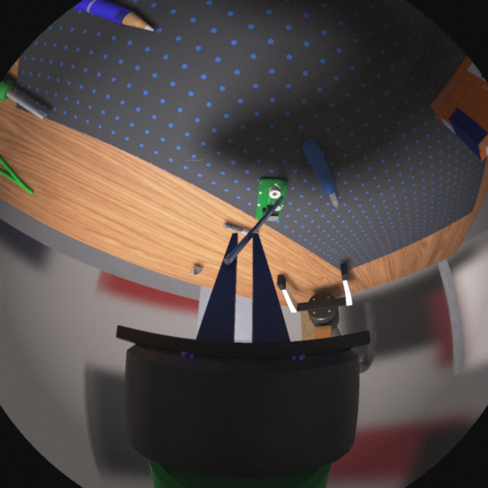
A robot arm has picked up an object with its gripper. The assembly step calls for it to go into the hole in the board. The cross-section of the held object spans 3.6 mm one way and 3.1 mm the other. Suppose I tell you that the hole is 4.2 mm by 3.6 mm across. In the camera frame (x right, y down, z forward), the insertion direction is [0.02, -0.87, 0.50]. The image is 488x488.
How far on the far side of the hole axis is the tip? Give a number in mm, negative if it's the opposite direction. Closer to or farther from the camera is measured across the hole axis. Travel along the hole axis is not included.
-2
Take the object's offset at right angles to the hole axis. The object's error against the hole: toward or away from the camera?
Toward
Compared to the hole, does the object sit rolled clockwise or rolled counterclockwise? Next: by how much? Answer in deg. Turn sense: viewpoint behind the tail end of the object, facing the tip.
Can't tell exactly from this view: somewhere between 57.0° clockwise and 17.0° counterclockwise. A closer look or another angle would help.
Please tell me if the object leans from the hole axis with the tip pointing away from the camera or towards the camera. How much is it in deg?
27.9° away
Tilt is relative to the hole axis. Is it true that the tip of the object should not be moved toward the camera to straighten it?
No
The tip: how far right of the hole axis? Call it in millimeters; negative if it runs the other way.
5
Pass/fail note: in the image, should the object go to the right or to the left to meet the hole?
To the left
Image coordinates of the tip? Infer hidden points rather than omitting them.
(282, 198)
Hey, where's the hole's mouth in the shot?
(275, 194)
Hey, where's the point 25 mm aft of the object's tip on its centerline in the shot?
(270, 211)
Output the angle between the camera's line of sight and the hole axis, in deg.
44.8
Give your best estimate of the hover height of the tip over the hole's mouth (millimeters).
7
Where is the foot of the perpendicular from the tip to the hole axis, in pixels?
(275, 201)
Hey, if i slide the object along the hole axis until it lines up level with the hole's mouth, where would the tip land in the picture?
(281, 191)
